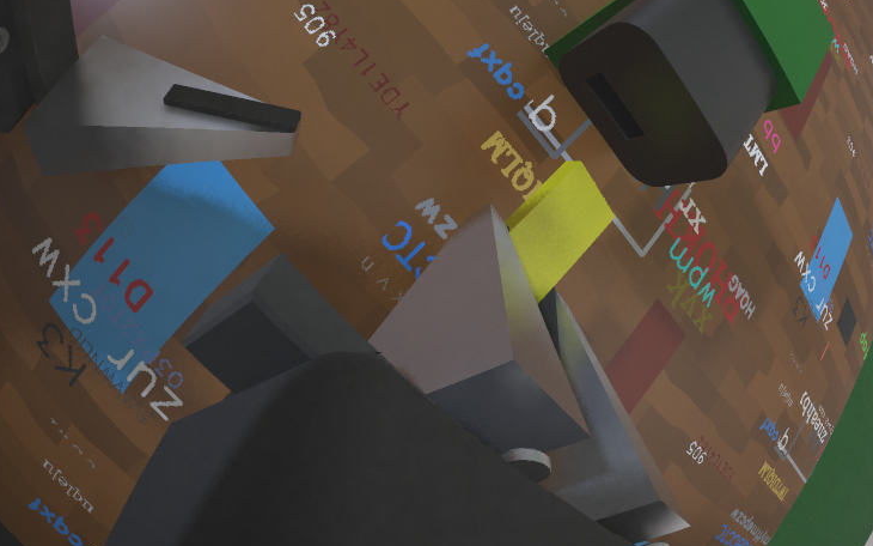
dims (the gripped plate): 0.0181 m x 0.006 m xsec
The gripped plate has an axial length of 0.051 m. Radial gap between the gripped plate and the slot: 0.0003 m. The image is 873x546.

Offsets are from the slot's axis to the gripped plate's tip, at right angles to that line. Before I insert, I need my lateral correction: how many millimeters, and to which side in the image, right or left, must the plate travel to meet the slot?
9.9 mm, left
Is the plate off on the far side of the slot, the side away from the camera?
Yes
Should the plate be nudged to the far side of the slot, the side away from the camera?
No
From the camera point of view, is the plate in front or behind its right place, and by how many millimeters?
Behind, 13.3 mm
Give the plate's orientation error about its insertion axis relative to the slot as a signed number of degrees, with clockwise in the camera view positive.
9°
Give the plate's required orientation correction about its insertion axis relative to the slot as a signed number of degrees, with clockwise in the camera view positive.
-9°
